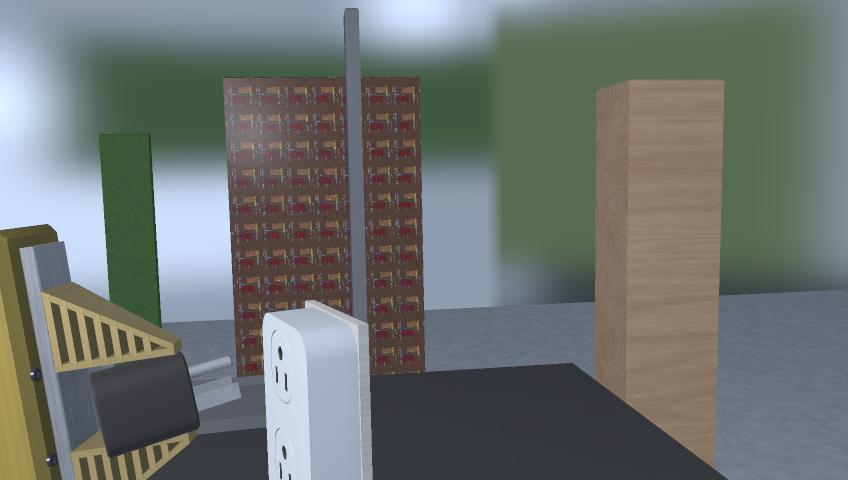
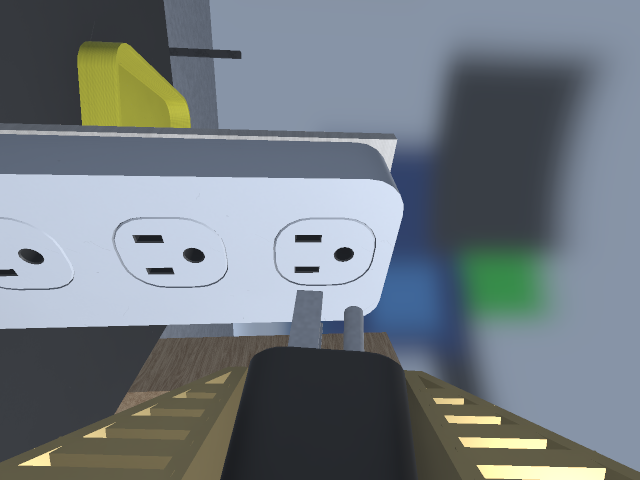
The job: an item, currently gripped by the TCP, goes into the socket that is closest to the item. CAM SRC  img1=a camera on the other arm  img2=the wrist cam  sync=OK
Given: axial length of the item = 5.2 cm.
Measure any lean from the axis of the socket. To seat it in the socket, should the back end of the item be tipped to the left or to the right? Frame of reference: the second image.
right
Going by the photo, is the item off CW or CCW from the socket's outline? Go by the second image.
It's off 3.3° CCW.
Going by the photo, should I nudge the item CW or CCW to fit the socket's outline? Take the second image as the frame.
Nudge it 3.3° CW.
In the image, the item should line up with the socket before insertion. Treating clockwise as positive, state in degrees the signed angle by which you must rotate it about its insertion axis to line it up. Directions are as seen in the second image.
+3.3°
